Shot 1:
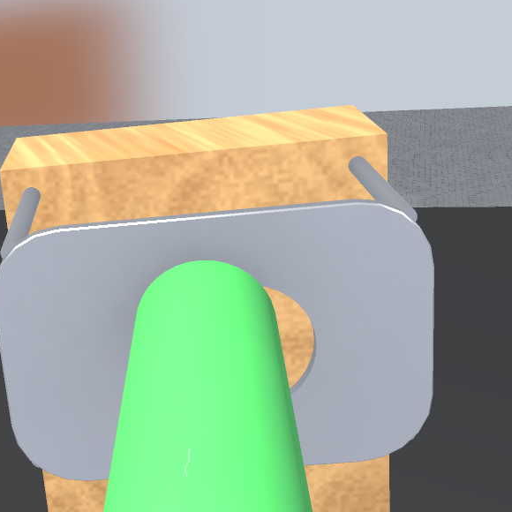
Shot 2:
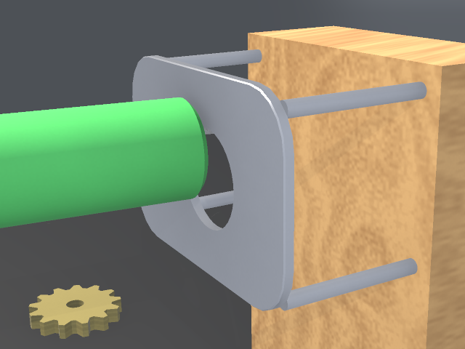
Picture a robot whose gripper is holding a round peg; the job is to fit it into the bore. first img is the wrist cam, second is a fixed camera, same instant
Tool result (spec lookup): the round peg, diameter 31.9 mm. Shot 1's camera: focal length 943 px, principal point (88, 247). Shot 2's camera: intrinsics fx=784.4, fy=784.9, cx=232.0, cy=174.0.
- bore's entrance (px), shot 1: (246, 349)
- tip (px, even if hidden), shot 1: (205, 322)
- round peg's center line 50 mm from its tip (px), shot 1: (206, 433)
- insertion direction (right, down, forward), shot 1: [0.04, -0.33, 0.94]
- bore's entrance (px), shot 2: (207, 179)
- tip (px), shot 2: (190, 147)
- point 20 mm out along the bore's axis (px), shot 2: (147, 189)
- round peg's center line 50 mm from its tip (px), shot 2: (29, 167)
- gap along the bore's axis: 1.1 mm
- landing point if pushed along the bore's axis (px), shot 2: (193, 147)
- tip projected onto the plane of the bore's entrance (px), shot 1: (205, 320)
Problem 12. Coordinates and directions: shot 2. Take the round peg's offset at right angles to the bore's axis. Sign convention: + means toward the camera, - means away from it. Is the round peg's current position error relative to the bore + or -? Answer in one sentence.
The error is -.
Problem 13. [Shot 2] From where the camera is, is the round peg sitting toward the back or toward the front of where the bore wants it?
back
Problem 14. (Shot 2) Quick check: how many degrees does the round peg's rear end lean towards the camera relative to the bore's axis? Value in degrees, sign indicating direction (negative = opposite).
-4
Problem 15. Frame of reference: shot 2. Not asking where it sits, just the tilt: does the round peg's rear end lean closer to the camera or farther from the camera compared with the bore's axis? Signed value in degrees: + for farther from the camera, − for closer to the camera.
4
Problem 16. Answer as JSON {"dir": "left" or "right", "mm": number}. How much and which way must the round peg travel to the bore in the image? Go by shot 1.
{"dir": "right", "mm": 7.8}
